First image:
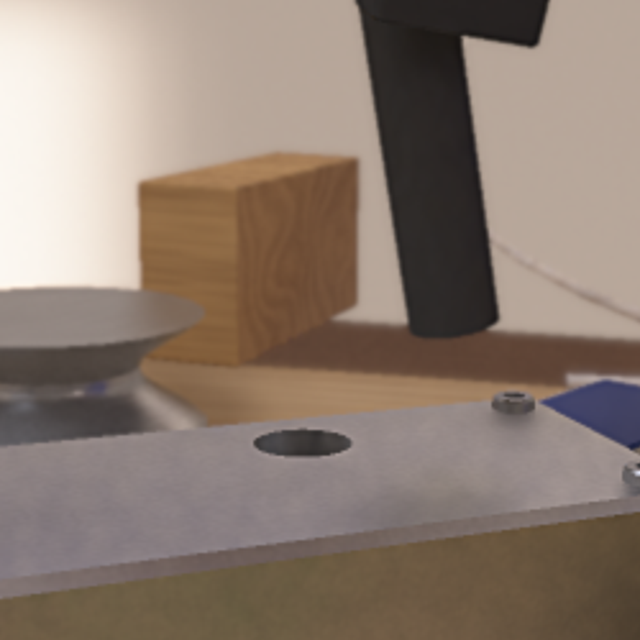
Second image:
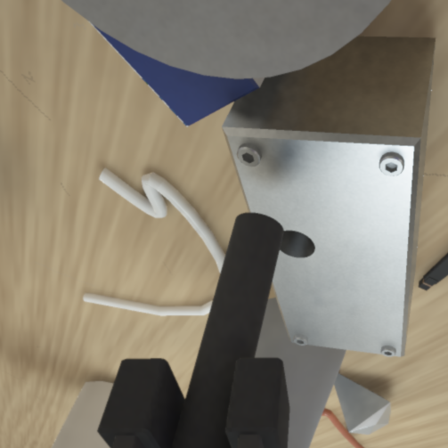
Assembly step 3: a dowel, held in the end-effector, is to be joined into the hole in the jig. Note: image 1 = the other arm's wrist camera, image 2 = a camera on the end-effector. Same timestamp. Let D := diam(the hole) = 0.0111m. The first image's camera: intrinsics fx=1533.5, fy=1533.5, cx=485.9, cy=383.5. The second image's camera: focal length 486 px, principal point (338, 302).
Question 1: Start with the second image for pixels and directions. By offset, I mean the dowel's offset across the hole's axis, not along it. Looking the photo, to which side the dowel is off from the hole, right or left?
Left

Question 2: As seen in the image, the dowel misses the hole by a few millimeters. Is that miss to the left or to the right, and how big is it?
To the left, 9.4 mm

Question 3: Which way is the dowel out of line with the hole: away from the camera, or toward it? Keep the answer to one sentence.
It is out of line toward the camera.

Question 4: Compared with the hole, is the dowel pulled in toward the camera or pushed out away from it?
Pulled in

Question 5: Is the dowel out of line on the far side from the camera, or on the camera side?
On the camera side, 17.2 mm.

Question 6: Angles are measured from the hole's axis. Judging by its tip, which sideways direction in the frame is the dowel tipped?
Left

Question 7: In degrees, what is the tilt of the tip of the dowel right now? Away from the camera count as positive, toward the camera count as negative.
-10°

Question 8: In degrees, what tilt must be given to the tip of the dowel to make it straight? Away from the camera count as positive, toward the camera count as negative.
+10°

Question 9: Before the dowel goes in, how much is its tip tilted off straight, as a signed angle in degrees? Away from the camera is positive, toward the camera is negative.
-10°
